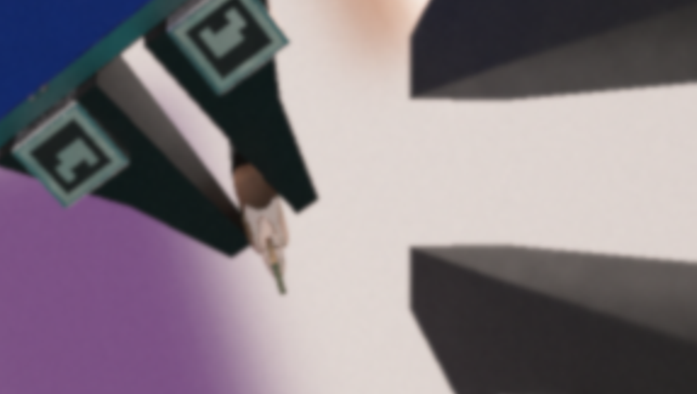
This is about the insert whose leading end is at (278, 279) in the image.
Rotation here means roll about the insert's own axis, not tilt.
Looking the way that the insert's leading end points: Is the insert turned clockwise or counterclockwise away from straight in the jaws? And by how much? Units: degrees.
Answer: counterclockwise, 21°
